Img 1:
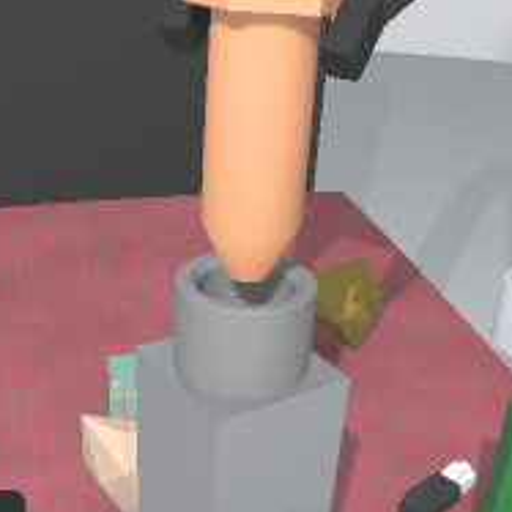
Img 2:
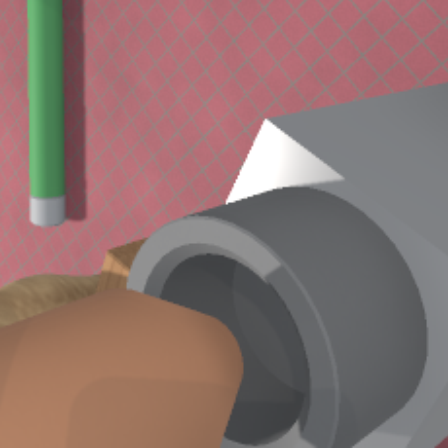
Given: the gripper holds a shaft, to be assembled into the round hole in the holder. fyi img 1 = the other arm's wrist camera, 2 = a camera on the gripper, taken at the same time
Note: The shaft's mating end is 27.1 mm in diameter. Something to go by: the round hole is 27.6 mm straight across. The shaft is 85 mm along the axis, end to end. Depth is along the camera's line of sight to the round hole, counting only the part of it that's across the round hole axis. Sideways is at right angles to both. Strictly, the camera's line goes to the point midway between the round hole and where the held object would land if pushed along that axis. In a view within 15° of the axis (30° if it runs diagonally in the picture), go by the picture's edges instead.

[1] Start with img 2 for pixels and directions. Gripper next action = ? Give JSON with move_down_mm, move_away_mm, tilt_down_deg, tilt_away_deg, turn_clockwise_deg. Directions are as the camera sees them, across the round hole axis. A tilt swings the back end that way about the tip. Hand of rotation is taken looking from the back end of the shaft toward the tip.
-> {"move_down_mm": -0.1, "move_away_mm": 0.1, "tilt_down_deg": 0, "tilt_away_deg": 1, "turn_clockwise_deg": 0}
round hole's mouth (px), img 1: [246, 279]
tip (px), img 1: [247, 273]
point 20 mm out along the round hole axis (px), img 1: [251, 212]
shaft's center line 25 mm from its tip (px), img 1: [253, 188]
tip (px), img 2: [211, 354]
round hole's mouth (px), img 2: [217, 351]
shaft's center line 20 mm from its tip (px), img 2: [117, 401]
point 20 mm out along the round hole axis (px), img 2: [124, 397]
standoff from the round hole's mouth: 0.16 cm
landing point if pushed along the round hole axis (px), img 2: [218, 351]
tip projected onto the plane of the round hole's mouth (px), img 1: [247, 279]
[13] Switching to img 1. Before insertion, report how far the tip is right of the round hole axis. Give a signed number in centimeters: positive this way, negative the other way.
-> 0.00
